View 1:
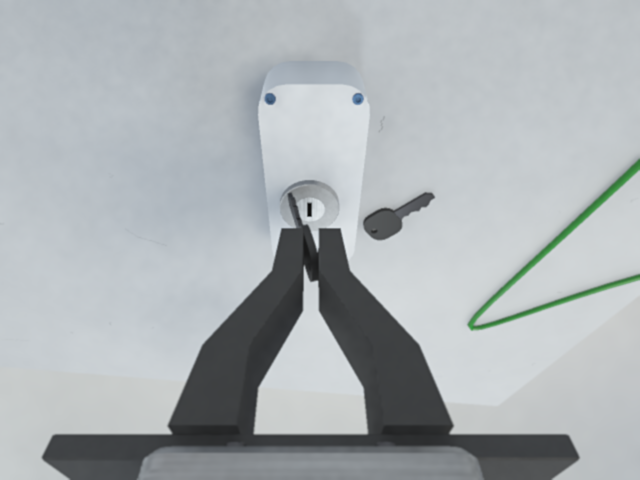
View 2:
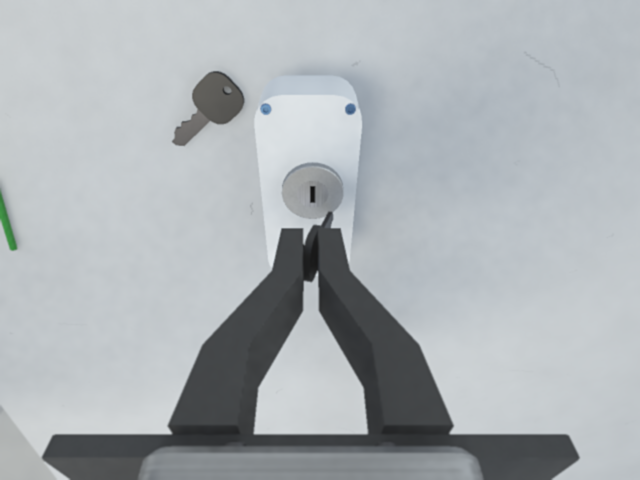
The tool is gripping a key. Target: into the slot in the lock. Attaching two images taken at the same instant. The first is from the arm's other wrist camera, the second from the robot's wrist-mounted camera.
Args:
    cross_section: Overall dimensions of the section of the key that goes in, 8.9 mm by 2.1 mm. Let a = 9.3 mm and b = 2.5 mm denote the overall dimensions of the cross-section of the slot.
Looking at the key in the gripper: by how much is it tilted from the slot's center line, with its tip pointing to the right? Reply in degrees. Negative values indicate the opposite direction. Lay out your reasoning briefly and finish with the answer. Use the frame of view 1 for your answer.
Tip at (289, 194)
30 mm back along its center line: (306, 245)
If it were straight, that would be at (286, 238)
The difference has a component of 19.7 px to the right
At about 2.42 px/mm, that's 19.7 / 2.42 = 8.1 mm
Its back end leans asin(8.1 / 30) = 16° that way, so its tip points to the left
So: -16
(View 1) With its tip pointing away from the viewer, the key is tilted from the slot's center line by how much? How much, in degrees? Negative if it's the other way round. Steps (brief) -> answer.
If it were straight, the key would be seen about 37° from end-on
It's seen about 47° from end-on
Its back end leans 47 - 37 = 10° away from the viewer, so its tip points toward the viewer
So: -10
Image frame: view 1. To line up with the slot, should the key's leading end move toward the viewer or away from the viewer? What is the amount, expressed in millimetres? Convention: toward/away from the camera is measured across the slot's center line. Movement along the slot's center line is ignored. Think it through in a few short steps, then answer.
View 1: tip at (289, 194), slot at (309, 209)
View 2: tip at (331, 217), slot at (312, 194)
Let g be the gap along the axis, d the offset away from view 1's camera, and s the offset to the right in view 1
s ≈ -9.7 mm
In view 1 it looks -6.9 mm out along the axis: 0.63 g + 0.78 d + 0.03 s = -6.9
In view 2 it looks 11.0 mm out along the axis: 0.54 g - 0.84 d - 0.05 s = 11.0
Solving: g = 2.8 mm, d = -10.7 mm
So: 10.7 mm away
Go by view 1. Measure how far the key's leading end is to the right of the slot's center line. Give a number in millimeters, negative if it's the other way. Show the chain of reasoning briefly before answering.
Tip at (289, 194), slot at (309, 209)
Gap along the axis ≈ 2.8 mm
Pushed straight in, it lands at (289, 191)
Its miss has a component of 20.2 px to the left
Scale that way ≈ 2.08 px/mm
Offset = 20.2 / 2.08 = 9.7 mm
So: -9.7
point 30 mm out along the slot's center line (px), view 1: (309, 253)
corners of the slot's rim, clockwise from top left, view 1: (306, 202), (312, 202), (312, 217), (307, 217)
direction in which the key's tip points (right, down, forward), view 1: [-0.26, -0.78, 0.57]
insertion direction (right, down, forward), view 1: [0.00, -0.70, 0.72]
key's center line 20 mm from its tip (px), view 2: (321, 236)
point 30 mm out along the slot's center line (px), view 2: (312, 234)
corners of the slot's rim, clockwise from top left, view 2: (309, 186), (315, 186), (315, 202), (310, 202)
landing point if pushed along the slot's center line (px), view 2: (331, 213)
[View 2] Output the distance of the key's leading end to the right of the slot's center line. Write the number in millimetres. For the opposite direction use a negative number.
8.6
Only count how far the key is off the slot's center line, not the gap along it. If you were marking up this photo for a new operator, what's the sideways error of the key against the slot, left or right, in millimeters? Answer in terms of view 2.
Right, 8.6 mm
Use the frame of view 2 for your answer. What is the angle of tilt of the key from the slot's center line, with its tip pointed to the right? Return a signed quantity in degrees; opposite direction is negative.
15
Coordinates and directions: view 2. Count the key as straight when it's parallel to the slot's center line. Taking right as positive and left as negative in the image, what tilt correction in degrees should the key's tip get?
-15°
